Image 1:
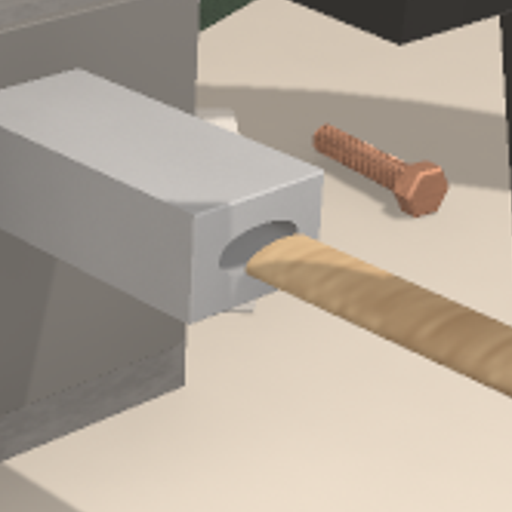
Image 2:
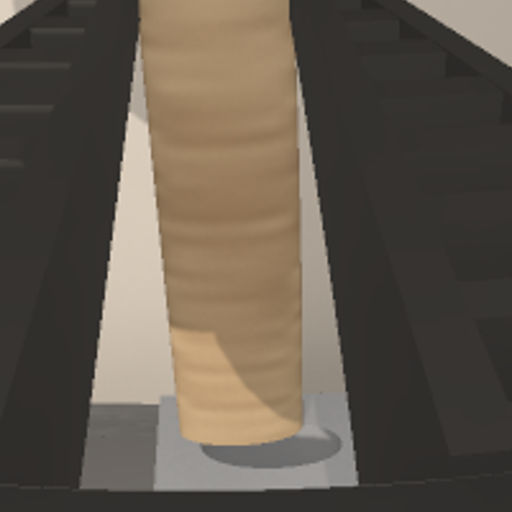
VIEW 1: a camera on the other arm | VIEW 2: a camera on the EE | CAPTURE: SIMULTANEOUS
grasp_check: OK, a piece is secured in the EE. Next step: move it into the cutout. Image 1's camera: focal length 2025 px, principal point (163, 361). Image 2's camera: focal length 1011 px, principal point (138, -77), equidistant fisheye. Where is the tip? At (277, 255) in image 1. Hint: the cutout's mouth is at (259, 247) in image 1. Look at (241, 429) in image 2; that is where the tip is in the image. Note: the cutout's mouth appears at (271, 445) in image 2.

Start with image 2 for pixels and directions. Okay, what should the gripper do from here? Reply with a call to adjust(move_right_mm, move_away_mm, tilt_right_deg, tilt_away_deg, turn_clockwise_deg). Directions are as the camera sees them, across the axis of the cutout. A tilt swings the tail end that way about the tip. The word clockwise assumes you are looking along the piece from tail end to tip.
adjust(4.0, -2.1, 3, -2, 0)
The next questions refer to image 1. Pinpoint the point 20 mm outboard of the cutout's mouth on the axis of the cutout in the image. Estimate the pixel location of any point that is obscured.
(350, 289)
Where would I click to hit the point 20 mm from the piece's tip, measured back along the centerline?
(373, 298)
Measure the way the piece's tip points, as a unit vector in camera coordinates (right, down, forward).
[-0.71, -0.37, 0.59]
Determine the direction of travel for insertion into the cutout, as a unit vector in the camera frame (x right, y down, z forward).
[-0.68, -0.36, 0.64]
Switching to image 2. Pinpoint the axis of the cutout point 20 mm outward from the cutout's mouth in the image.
(278, 332)
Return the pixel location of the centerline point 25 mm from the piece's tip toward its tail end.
(233, 280)
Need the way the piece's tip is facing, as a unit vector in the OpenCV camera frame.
[0.09, 0.95, 0.29]
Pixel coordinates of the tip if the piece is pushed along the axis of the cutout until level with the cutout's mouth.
(241, 432)
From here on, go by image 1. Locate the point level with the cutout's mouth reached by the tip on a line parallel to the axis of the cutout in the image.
(275, 254)
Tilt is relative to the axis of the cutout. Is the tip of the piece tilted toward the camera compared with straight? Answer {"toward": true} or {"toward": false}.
{"toward": true}
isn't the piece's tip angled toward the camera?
yes
